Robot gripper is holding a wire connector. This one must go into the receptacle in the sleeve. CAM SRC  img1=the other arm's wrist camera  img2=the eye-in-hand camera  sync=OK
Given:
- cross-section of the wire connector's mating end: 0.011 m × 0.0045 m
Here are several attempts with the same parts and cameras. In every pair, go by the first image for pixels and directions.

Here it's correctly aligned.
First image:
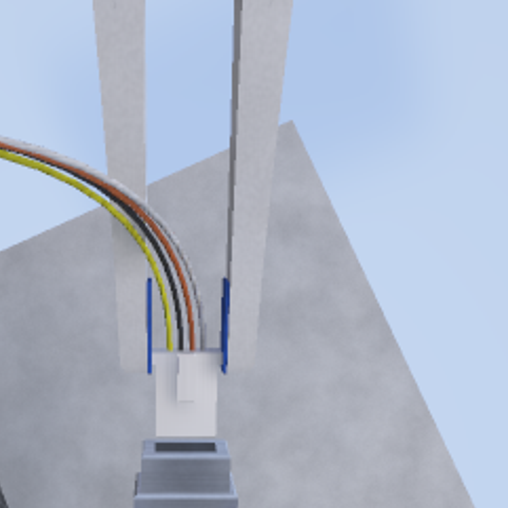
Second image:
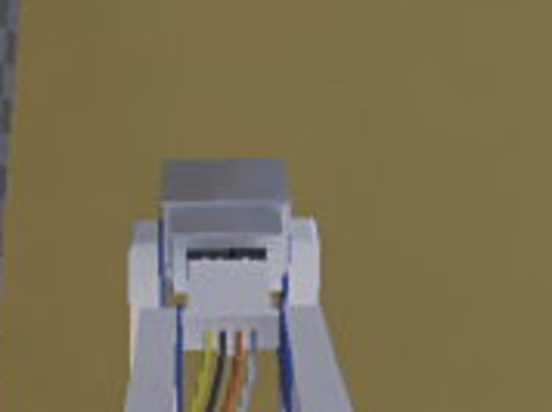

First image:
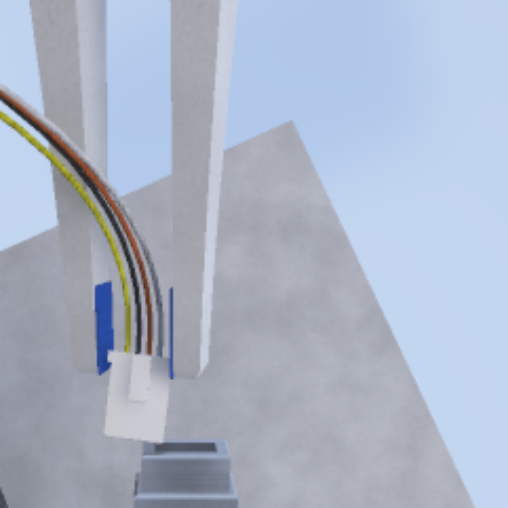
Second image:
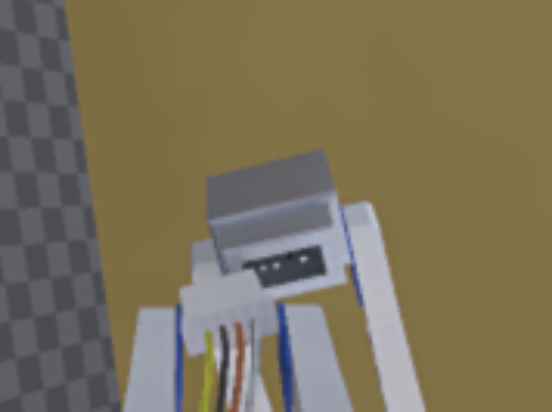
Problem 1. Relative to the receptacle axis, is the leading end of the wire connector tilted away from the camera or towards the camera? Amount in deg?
Towards, 13 degrees
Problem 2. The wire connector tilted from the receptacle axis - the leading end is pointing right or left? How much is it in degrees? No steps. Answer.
Left, 7 degrees
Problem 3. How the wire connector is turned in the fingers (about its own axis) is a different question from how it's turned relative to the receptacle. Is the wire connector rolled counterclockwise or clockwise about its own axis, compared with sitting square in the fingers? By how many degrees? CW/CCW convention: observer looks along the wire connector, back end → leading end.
Counterclockwise, 14 degrees
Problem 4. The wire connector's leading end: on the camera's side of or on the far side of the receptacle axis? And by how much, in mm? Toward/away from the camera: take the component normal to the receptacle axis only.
Camera's side, 0.3 mm
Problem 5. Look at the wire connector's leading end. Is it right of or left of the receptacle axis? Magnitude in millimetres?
Left, 9.8 mm
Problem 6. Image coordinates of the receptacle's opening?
[185, 447]
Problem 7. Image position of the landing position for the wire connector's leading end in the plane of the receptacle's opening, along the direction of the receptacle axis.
[133, 447]
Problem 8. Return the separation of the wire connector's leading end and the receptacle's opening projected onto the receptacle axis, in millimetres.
1.7 mm

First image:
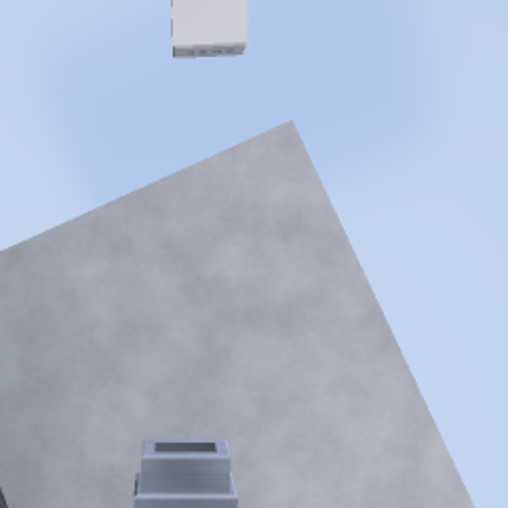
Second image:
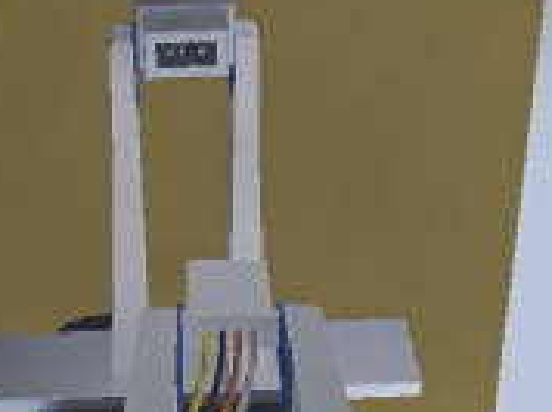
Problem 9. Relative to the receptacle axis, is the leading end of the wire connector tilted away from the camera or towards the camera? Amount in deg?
Towards, 9 degrees
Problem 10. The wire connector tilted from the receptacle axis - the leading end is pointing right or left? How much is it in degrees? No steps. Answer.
Right, 3 degrees
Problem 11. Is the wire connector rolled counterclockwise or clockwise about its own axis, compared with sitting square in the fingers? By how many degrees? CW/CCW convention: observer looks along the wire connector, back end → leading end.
0 degrees
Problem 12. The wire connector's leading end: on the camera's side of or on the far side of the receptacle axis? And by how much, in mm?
Camera's side, 2.0 mm
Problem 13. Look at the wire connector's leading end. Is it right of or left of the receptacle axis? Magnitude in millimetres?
Right, 2.9 mm
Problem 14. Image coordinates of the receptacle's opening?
[185, 447]
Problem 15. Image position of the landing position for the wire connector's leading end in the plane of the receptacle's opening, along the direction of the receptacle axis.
[200, 450]
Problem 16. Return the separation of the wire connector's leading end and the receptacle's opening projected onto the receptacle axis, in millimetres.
63.5 mm
